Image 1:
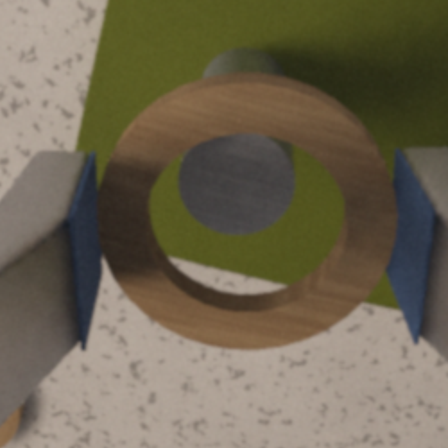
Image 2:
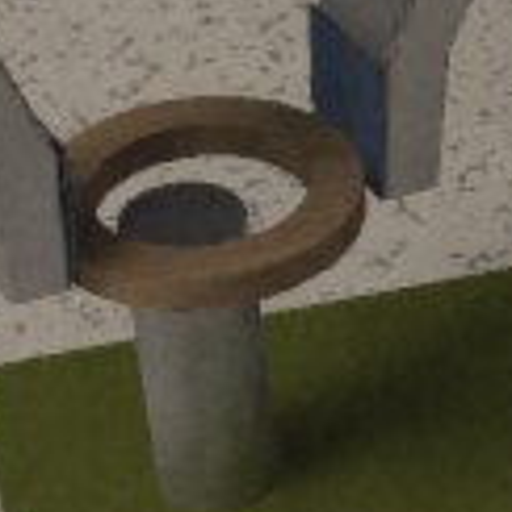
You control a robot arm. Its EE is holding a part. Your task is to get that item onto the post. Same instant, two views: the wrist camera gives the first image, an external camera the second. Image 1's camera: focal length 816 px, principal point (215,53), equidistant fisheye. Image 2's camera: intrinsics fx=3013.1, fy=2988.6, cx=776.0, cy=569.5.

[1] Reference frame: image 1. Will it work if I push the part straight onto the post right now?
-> Yes. It's lined up and straight, so guide it straight on.
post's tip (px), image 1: (236,183)
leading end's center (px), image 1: (246,211)
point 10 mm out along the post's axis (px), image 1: (233,214)
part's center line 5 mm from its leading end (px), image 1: (245,227)
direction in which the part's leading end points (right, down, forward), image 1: [0.06, -0.27, 0.96]
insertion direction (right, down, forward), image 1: [0.06, -0.27, 0.96]
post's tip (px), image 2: (182,217)
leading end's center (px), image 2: (203,216)
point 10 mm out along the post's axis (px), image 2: (173,154)
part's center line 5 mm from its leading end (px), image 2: (199,185)
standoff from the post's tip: 1.7 mm
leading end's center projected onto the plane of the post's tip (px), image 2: (205,227)
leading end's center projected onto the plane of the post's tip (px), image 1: (247,206)

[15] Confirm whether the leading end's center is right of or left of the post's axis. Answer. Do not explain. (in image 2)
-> right

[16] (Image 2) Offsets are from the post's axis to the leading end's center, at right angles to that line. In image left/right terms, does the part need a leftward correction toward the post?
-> Yes
